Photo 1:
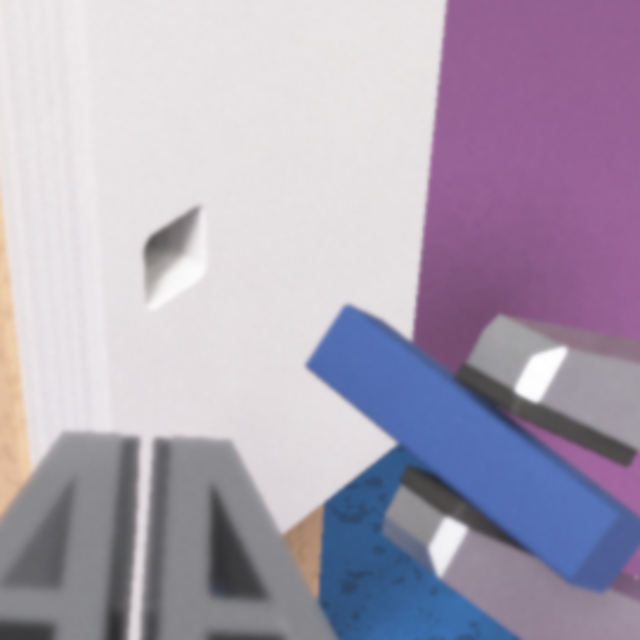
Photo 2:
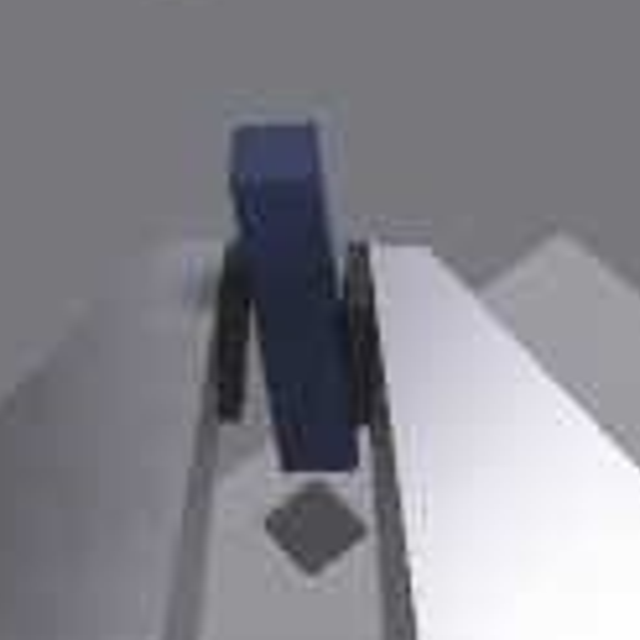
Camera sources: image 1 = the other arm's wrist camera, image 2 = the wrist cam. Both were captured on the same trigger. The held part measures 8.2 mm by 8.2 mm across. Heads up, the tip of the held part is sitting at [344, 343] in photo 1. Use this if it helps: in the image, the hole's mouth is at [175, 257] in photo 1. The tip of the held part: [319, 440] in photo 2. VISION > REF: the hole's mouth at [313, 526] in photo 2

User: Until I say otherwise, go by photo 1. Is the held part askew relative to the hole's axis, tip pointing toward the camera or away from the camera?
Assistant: away

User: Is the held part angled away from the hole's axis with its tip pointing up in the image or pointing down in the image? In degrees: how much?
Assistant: up, 8°

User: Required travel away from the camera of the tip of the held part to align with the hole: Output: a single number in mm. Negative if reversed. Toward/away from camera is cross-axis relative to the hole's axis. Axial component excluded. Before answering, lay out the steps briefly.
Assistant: Photo 1: tip at [344, 343], hole at [175, 257]
Photo 2: tip at [319, 440], hole at [313, 526]
Let g be the gap along the axis, d the offset away from photo 1's camera, and s the offset downward in photo 1
s ≈ -0.6 mm
In photo 1 it looks 20.6 mm out along the axis: 0.82 g + 0.57 d = 20.6
In photo 2 it looks 8.6 mm out along the axis: 0.51 g - 0.86 d + 0.04 s = 8.6
Solving: g = 22.7 mm, d = 3.4 mm
So: -3.4
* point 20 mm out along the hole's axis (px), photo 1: [309, 330]
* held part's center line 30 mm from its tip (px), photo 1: [539, 497]
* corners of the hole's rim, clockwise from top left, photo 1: [145, 241], [203, 204], [203, 272], [147, 310]
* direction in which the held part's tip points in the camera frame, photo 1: [-0.57, -0.61, 0.55]
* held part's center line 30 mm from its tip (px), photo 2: [285, 230]
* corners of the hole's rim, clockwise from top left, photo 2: [256, 520], [316, 476], [369, 532], [309, 579]
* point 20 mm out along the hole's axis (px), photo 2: [316, 427]
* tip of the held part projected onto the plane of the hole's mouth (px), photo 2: [315, 554]
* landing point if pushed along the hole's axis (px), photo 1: [192, 261]

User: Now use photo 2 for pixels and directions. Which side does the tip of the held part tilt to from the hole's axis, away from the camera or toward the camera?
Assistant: toward

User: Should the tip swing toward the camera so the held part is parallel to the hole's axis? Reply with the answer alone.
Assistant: no
